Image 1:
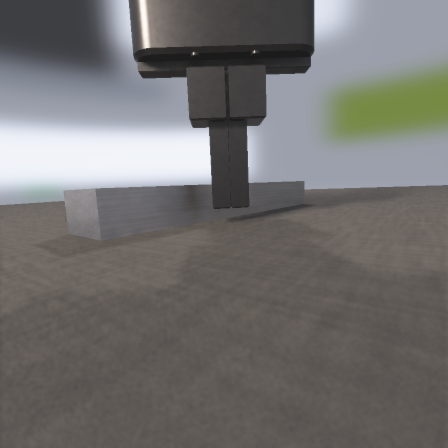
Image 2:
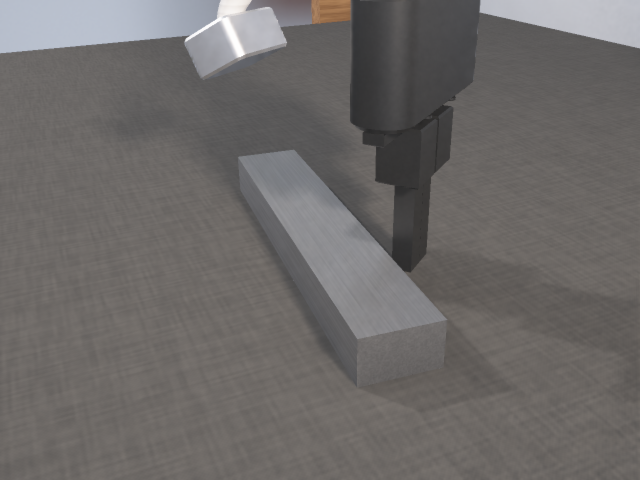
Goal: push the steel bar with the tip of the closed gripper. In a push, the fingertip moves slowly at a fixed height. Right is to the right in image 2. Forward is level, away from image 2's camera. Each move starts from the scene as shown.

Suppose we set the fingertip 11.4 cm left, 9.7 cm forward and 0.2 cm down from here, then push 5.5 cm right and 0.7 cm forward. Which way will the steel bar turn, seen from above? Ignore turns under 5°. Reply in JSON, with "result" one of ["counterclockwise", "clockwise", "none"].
{"result": "clockwise"}

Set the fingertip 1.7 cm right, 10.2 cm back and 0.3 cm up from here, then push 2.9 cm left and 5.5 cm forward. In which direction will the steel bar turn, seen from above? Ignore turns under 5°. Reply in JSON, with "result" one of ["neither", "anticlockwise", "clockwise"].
{"result": "neither"}

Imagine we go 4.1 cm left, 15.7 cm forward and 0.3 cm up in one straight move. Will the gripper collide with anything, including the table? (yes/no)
no

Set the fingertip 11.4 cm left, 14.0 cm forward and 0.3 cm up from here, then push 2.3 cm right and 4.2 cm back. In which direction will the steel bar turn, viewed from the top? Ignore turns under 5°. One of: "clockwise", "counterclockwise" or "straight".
straight

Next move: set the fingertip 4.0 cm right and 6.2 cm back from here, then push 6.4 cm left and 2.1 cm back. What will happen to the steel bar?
It slides, and turns clockwise by about 15° (seen from above).

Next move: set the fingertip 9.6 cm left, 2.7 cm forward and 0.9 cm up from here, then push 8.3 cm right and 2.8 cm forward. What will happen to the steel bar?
It slides, and turns clockwise by about 35° (seen from above).
